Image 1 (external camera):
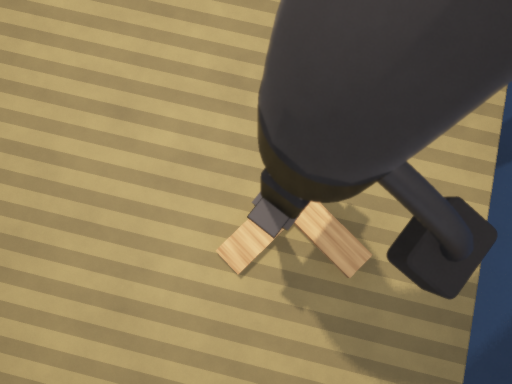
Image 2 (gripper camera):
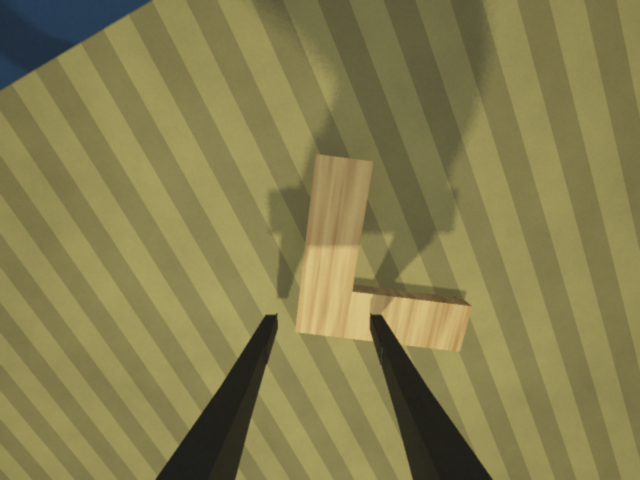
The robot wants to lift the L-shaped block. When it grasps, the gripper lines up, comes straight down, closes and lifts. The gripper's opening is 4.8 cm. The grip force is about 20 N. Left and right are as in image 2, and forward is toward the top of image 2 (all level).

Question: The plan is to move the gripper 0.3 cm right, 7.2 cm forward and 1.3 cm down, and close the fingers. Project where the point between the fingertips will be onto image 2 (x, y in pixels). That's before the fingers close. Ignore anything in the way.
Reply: [330, 180]

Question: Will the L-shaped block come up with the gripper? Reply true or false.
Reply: true

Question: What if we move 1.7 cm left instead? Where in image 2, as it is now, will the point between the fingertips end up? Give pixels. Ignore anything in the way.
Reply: [291, 320]
